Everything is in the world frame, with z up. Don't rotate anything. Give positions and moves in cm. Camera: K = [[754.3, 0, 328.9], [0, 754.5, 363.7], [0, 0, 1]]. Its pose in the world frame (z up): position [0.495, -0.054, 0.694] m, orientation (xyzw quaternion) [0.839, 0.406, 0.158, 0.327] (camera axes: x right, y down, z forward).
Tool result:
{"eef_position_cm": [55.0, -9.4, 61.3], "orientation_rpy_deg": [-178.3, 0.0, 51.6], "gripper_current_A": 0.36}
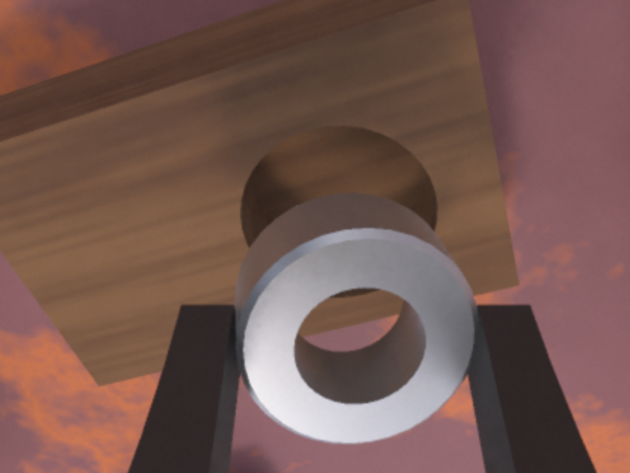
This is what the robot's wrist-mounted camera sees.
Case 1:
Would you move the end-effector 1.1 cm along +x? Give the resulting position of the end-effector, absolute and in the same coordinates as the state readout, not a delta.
[56.1, -9.4, 61.3]
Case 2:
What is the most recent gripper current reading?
0.36 A
